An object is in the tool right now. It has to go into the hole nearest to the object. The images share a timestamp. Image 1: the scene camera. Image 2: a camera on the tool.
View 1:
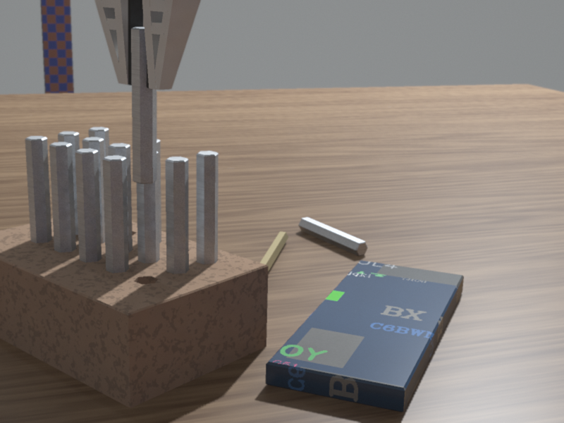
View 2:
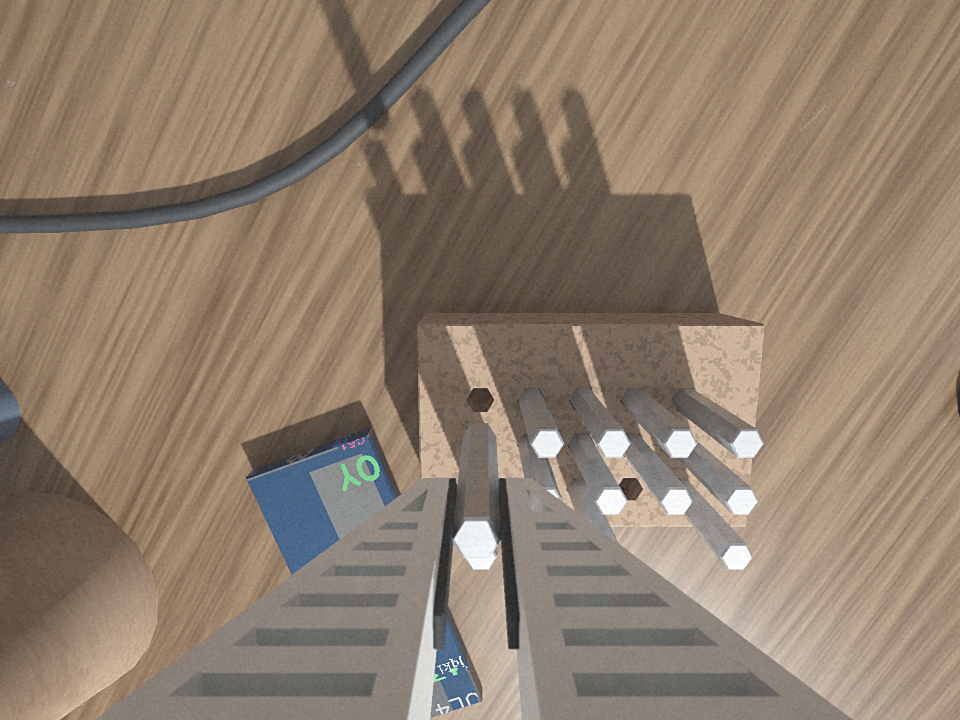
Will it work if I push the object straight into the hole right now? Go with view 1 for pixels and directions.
Yes. It's lined up and straight, so push it straight in.
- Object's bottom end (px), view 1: (144, 181)
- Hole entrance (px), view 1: (146, 280)
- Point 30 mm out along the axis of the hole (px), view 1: (144, 175)
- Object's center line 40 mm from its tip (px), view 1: (143, 30)
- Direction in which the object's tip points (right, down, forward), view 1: [-0.04, 0.96, 0.28]
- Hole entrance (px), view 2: (480, 400)
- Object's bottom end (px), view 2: (479, 436)
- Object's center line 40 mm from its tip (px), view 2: (476, 536)
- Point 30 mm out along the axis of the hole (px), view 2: (480, 439)
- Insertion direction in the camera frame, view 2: [0.00, -0.18, 0.98]
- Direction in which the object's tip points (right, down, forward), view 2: [0.01, -0.19, 0.98]
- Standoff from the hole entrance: 28.2 mm
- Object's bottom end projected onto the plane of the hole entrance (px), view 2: (479, 400)
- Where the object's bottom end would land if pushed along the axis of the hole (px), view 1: (146, 280)
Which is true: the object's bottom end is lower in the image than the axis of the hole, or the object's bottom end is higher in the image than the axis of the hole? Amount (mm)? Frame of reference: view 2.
0.0 mm
